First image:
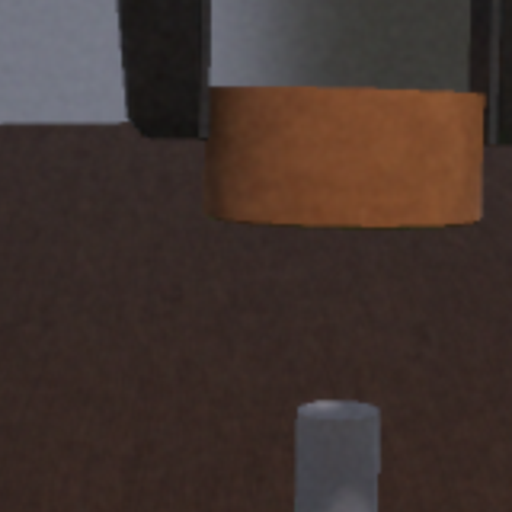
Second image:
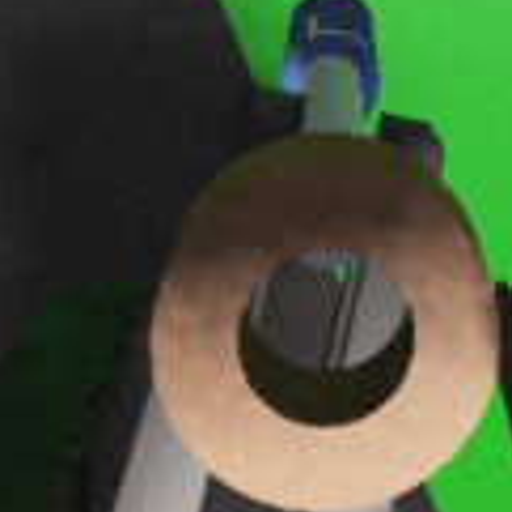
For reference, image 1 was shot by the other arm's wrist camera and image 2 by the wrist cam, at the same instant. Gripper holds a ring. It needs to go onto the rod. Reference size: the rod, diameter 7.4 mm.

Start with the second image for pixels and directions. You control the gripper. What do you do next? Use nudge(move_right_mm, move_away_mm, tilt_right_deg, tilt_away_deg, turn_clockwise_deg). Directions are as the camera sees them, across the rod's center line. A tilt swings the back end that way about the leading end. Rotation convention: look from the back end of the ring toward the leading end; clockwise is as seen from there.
nudge(0.0, 0.0, 0, 0, 0)

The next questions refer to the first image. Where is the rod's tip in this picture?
[338, 410]

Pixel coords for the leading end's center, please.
[342, 217]

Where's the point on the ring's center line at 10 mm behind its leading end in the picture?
[345, 103]

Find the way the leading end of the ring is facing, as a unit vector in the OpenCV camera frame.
[-0.03, 1.00, 0.06]

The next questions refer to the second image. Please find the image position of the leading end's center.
[327, 289]

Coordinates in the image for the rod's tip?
[328, 227]

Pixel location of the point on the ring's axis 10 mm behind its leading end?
[326, 334]

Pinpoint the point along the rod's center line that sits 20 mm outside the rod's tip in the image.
[327, 301]

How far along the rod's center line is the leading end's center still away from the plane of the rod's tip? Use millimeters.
17 mm

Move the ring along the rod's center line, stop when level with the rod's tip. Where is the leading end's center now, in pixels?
[328, 227]

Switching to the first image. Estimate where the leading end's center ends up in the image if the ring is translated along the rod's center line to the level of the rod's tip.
[338, 410]
